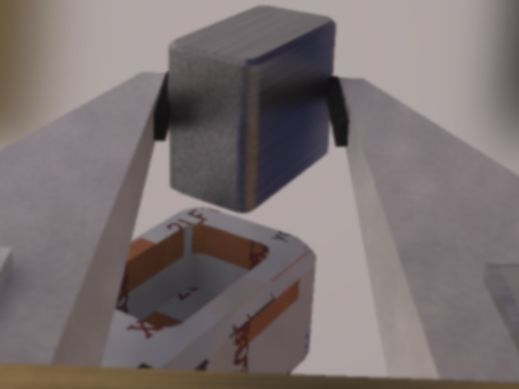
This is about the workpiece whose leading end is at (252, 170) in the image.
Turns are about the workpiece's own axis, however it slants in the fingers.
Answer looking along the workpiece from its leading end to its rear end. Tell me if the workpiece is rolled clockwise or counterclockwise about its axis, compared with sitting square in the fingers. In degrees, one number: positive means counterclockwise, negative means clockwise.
31.0
